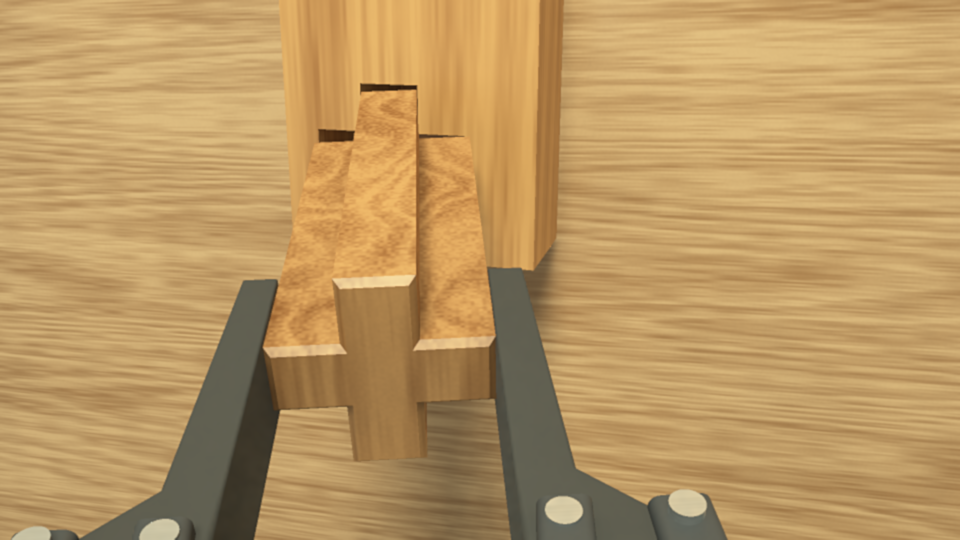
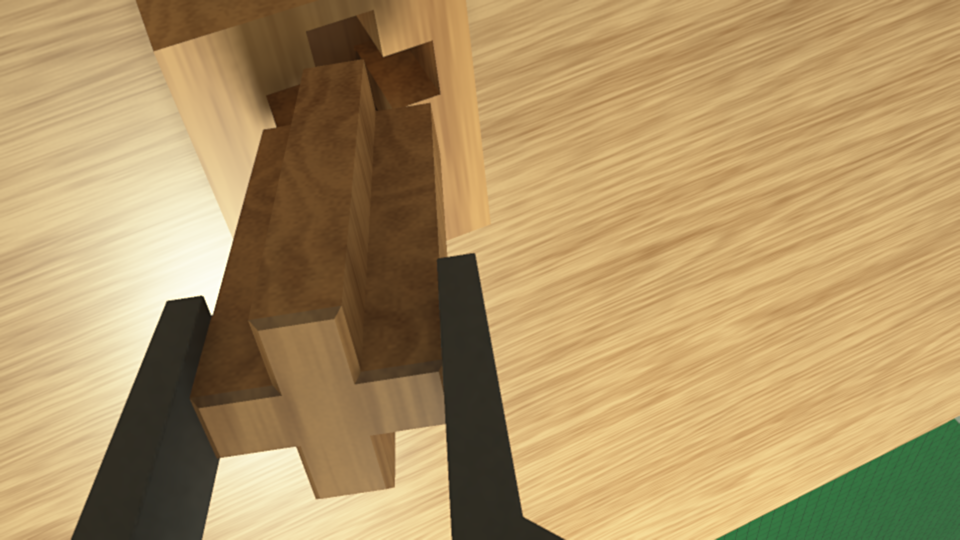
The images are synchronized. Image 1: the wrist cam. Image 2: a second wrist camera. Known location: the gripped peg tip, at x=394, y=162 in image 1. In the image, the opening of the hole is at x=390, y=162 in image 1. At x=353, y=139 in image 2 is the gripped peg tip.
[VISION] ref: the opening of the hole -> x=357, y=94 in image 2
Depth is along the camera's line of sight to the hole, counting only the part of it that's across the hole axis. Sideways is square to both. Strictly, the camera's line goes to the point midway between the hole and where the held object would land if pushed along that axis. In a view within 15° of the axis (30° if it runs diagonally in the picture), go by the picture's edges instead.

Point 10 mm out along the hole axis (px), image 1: x=376, y=169
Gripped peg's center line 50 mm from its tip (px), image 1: x=388, y=262
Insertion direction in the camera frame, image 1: [0.26, -0.29, 0.92]
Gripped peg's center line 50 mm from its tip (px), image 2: x=341, y=266
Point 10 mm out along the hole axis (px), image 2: x=371, y=118
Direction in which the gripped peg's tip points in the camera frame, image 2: [-0.07, -0.58, 0.81]
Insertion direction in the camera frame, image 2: [-0.40, -0.66, 0.63]
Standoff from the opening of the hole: 12 mm
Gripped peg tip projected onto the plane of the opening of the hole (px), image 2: x=337, y=110
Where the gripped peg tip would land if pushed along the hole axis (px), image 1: x=410, y=154
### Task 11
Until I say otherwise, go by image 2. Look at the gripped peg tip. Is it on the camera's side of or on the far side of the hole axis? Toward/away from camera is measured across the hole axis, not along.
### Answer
Far side
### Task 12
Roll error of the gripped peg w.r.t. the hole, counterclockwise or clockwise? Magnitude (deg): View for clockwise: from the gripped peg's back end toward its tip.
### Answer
0.0°
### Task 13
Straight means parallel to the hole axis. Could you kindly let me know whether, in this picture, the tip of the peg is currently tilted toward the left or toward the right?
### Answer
The tip is tilted toward the right.
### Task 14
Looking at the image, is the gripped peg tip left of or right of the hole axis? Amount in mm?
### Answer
Left, 6 mm
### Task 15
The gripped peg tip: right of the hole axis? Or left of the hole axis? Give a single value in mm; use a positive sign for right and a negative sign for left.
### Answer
-6
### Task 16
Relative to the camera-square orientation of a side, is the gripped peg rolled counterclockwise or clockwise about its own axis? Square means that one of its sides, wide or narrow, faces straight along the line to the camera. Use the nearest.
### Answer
Counterclockwise
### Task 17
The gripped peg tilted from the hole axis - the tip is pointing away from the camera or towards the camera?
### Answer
Away
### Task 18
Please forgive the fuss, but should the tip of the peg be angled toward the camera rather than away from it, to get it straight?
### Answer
Yes
